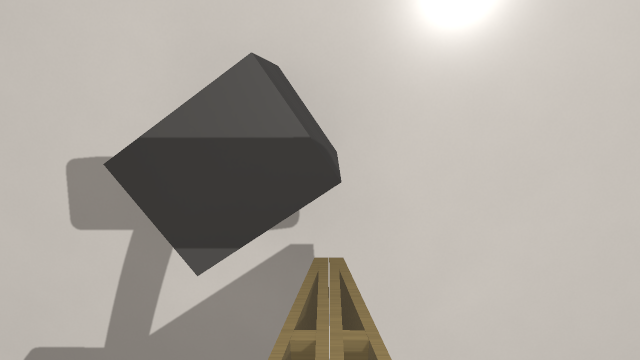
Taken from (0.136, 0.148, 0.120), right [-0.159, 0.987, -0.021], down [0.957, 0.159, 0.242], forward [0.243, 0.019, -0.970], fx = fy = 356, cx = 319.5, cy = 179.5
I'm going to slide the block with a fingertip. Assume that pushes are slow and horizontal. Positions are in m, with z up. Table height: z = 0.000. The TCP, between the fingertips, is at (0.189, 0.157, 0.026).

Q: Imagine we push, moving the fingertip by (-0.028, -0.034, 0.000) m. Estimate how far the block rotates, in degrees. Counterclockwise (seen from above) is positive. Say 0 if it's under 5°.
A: -34

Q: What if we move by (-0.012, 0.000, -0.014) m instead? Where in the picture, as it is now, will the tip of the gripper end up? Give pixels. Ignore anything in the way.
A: (335, 225)
